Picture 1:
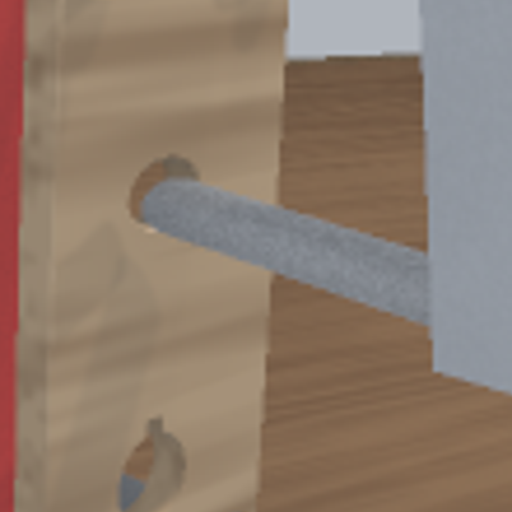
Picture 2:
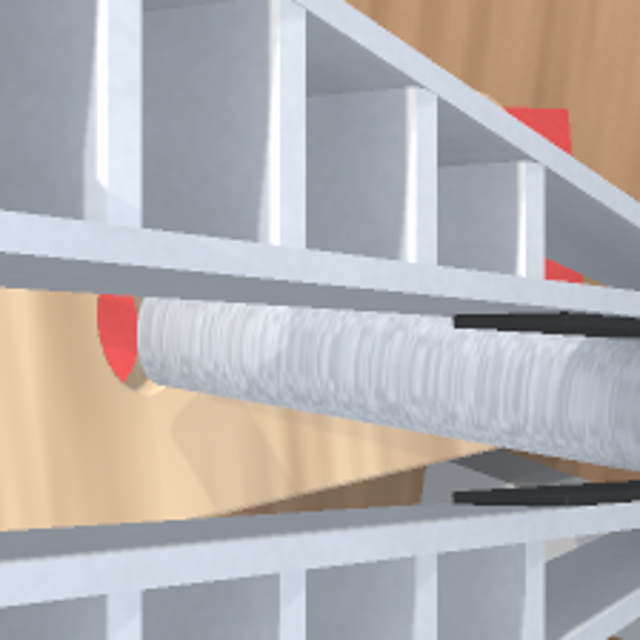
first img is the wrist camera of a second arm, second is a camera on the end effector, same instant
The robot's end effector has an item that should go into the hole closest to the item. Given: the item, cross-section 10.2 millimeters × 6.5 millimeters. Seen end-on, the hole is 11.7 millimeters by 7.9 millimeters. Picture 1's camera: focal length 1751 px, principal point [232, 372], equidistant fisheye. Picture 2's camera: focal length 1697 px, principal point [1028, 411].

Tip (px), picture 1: [176, 206]
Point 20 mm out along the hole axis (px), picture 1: [306, 229]
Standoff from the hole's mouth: 2.1 mm
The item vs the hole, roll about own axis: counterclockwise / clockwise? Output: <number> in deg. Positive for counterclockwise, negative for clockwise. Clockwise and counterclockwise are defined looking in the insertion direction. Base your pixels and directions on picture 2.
-8
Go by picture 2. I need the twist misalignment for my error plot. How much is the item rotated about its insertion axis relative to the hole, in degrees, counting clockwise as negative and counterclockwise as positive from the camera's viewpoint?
-8°
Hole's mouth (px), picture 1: [165, 194]
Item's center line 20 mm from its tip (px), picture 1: [301, 247]
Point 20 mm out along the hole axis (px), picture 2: [320, 318]
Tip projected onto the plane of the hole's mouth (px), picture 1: [162, 202]
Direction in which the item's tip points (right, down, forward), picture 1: [-0.67, -0.28, 0.68]
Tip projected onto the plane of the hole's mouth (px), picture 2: [151, 327]
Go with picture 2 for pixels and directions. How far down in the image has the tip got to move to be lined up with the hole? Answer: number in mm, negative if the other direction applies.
-0.3
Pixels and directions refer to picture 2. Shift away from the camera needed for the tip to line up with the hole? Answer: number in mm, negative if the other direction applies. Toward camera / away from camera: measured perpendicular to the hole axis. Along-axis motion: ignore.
-1.0
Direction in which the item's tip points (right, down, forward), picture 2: [-0.92, -0.14, 0.36]
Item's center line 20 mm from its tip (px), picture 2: [352, 356]
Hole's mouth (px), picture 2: [141, 323]
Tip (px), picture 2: [169, 326]
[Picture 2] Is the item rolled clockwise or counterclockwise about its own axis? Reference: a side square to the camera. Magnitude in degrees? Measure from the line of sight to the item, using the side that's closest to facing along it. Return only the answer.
5 degrees counterclockwise
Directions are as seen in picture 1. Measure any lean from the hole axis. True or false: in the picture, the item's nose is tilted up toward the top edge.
True
